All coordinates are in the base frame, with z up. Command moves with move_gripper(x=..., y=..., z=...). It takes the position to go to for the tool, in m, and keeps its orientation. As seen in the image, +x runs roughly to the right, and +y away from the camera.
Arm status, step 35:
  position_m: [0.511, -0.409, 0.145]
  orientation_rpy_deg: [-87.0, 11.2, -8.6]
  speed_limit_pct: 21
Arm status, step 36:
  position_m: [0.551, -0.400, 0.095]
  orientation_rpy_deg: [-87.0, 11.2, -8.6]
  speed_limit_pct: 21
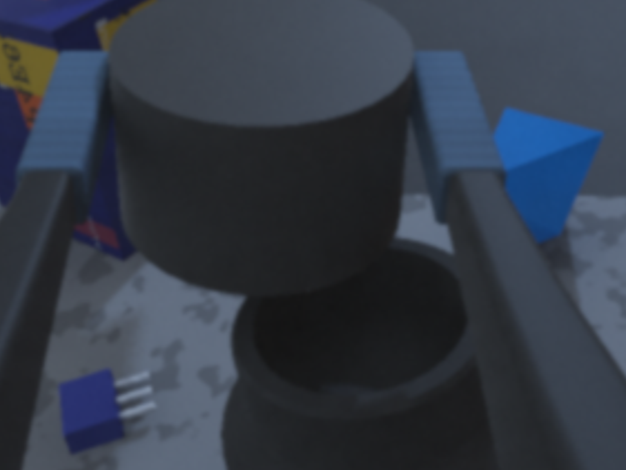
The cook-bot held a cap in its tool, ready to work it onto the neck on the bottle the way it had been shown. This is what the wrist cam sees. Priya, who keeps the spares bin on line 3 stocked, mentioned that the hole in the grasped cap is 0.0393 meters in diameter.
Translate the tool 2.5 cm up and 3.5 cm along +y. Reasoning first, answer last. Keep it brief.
Now at [0.551, -0.400, 0.095]
Move by [0.000, 0.035, 0.025]
x: 0.551 + 0.000 = 0.551
y: -0.400 + 0.035 = -0.365
z: 0.095 + 0.025 = 0.120
Answer: move_gripper(x=0.551, y=-0.365, z=0.120)

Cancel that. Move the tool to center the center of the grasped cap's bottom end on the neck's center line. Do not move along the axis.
move_gripper(x=0.561, y=-0.418, z=0.095)

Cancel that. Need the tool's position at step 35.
[0.511, -0.409, 0.145]
